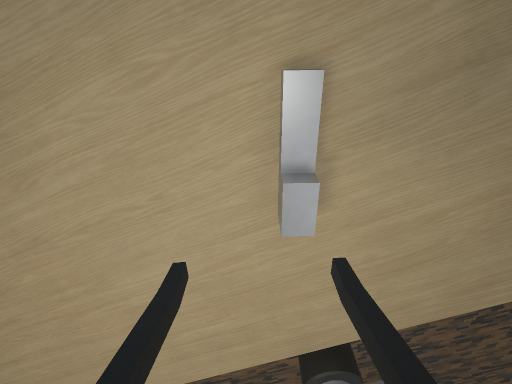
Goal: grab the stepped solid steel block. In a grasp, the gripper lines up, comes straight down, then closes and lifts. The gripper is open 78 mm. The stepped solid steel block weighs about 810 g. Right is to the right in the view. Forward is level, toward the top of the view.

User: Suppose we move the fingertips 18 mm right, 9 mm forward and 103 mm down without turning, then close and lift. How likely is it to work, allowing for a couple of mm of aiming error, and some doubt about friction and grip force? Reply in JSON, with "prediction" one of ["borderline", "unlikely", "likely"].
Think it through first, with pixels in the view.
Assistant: Open fingertips: [232, 176] and [321, 174]
Their height above the table: 19 mm
Way in: clear.
The fingers overlap it by 19 mm from their tips.
Width at the pads: 29 mm
Once gripped, the pads press on it head-on.
Weight: about 810 g
Center of mass: [297, 169], 3 mm horizontally from the middle of where it's gripped
The pads can hold that.
Answer: {"prediction": "likely"}
